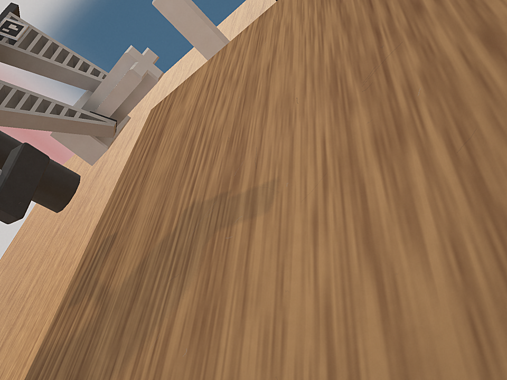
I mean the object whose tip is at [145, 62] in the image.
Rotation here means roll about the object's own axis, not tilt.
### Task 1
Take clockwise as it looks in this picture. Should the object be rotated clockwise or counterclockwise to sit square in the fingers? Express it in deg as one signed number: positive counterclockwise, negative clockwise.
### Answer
7.0
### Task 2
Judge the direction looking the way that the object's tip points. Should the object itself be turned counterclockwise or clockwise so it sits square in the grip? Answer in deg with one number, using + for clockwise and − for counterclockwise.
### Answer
7.0
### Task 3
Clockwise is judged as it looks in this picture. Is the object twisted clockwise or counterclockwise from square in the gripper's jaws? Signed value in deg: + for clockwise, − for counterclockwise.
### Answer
7.0
